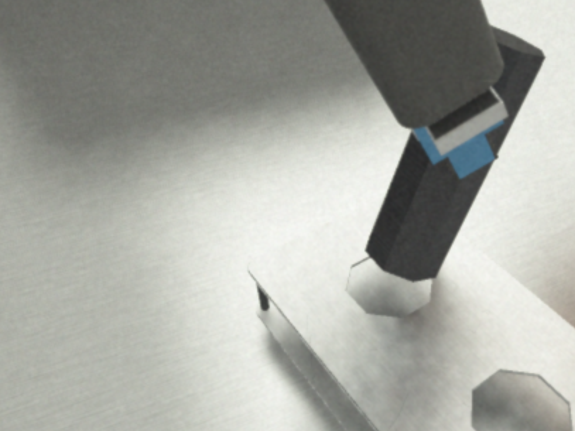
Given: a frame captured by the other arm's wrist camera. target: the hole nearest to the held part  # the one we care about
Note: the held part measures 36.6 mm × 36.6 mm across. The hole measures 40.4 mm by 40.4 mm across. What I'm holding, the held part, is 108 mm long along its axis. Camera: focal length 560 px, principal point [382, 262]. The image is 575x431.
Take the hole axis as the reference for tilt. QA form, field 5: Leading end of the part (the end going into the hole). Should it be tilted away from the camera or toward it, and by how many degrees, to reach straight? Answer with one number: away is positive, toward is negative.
14°
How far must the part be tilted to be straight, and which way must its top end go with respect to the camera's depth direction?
14 degrees, top end toward the camera
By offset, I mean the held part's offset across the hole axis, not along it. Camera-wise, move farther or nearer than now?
Nearer
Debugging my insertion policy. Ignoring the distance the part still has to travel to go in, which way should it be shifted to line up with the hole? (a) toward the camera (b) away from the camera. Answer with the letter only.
a
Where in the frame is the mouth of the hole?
[389, 283]
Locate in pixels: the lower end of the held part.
[401, 256]
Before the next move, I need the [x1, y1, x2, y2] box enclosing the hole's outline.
[346, 251, 431, 317]
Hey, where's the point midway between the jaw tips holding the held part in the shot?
[454, 132]
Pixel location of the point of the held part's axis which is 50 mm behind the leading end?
[441, 166]
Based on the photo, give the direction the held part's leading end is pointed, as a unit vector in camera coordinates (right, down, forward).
[-0.33, 0.78, 0.53]
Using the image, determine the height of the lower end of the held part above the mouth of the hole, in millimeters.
8 mm
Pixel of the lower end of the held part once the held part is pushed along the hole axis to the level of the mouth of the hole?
[400, 267]
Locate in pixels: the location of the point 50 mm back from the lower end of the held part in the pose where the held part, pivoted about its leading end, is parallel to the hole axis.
[410, 174]
